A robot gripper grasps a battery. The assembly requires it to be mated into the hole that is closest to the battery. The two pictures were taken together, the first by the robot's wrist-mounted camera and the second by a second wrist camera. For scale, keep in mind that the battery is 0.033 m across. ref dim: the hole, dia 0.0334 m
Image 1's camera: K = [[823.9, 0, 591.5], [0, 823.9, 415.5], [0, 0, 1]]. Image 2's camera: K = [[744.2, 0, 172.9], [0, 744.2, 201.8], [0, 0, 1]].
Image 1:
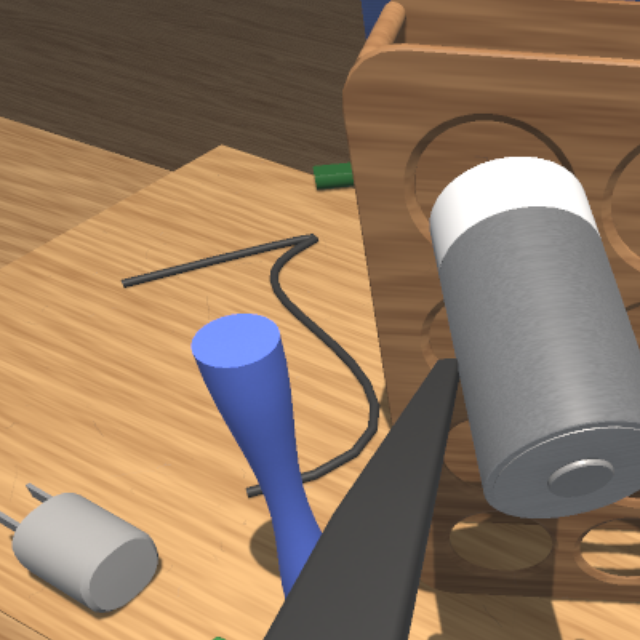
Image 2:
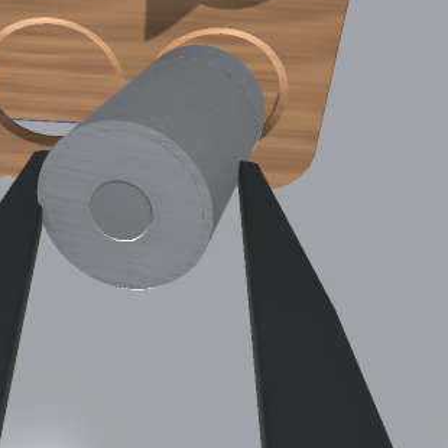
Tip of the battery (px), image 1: (509, 219)
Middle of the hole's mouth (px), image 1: (491, 197)
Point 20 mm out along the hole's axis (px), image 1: (481, 251)
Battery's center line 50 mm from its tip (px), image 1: (565, 421)
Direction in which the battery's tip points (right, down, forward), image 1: [-0.25, -0.83, 0.50]
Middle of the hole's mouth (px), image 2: (215, 95)
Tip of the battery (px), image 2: (199, 110)
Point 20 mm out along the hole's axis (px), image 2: (219, 137)
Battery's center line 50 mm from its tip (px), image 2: (140, 186)
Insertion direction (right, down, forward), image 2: [0.00, -0.62, 0.78]
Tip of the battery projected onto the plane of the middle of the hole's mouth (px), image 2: (198, 94)
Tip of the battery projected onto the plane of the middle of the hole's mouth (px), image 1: (512, 198)

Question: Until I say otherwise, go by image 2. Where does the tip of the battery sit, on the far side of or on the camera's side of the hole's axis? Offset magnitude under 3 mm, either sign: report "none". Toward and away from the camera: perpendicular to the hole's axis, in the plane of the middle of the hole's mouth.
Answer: none

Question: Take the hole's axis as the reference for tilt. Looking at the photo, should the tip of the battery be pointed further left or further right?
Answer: It should be pointed further left.

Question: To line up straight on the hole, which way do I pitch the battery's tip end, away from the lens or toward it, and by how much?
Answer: Toward the lens, 15.3°
